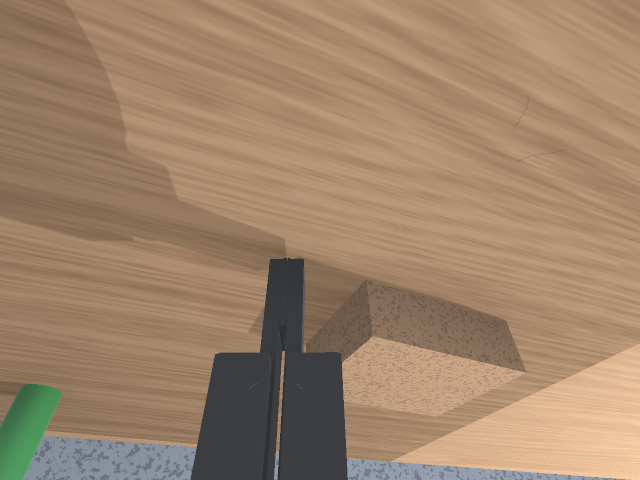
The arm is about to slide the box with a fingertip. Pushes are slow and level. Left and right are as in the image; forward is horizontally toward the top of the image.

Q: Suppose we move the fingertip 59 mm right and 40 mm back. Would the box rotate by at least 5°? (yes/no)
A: yes

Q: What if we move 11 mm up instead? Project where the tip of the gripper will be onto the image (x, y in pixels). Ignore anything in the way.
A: [286, 296]

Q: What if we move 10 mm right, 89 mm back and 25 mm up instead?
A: [316, 423]
